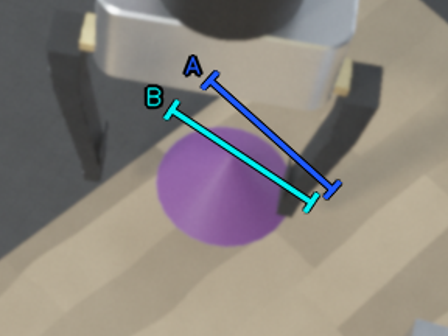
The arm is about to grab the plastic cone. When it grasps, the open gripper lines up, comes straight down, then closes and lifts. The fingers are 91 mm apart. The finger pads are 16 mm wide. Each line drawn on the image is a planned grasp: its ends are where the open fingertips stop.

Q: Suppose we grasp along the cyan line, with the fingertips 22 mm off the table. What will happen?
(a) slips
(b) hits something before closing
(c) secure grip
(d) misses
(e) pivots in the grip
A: a
